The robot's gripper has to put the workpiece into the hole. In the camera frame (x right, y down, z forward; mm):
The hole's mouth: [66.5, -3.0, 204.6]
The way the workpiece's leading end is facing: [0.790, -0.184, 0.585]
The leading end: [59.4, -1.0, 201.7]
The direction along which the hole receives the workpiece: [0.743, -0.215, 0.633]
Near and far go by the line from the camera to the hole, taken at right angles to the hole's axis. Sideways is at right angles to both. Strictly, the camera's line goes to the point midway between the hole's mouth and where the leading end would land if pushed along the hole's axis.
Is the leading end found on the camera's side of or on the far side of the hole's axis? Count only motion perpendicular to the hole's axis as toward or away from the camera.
Far side
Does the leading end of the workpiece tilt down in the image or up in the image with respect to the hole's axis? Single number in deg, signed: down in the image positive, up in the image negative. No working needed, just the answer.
3
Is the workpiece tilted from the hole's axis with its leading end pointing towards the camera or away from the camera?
Towards
